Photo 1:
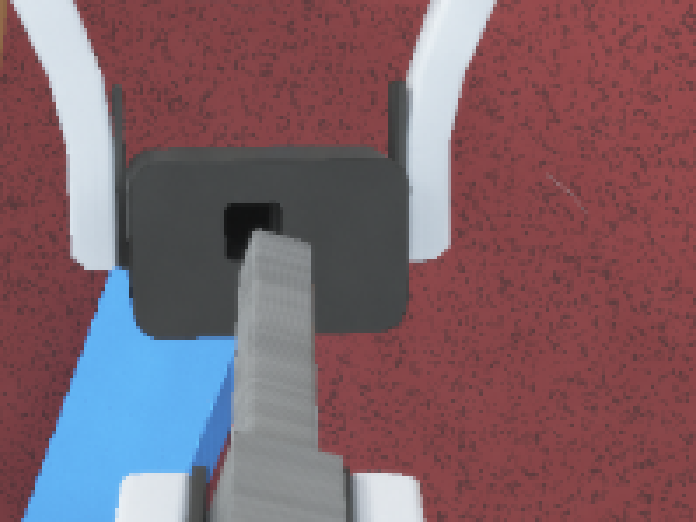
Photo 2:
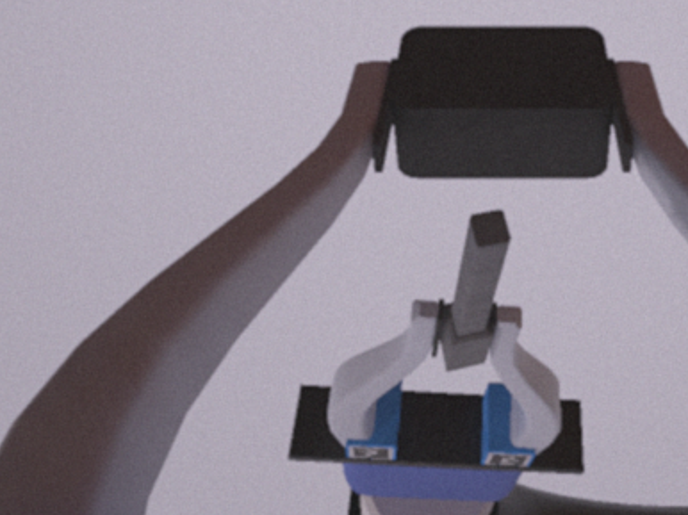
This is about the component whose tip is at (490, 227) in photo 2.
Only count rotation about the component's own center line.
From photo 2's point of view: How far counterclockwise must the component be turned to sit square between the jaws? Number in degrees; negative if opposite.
-16

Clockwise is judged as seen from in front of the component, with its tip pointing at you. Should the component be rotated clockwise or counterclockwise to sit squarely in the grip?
Clockwise
